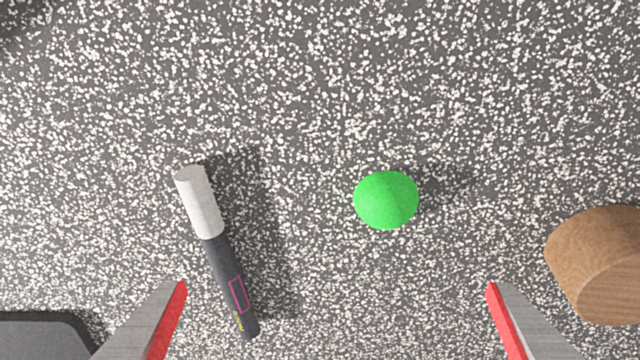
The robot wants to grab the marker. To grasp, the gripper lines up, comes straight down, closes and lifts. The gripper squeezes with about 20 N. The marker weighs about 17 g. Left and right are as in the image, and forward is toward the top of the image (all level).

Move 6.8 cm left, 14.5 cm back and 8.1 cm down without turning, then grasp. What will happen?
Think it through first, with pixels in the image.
Open fingertips: (167, 327) and (307, 328)
Their height above the table: 0.7 cm
Way in: clear.
The fingers overlap it by 0.9 cm from their tips.
Width at the pads: 1.5 cm
Once gripped, the pads press on it head-on.
Weight: about 17 g
Center of mass: (224, 264), 6.9 cm horizontally from the middle of where it's gripped
The pads can hold that.
Answer: It's held firmly, and lifts cleanly.

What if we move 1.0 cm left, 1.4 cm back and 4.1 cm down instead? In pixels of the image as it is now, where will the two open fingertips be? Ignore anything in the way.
(198, 234) and (426, 234)

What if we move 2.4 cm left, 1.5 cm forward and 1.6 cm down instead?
(127, 223) and (413, 223)

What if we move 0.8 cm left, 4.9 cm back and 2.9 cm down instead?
(209, 305) and (425, 307)
